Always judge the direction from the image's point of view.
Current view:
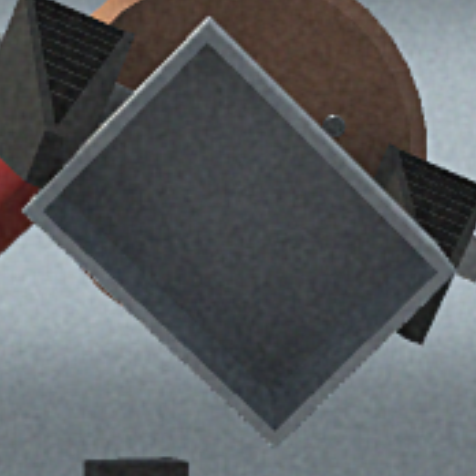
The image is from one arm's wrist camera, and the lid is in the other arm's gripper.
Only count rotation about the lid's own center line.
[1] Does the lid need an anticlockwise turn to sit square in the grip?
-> Yes
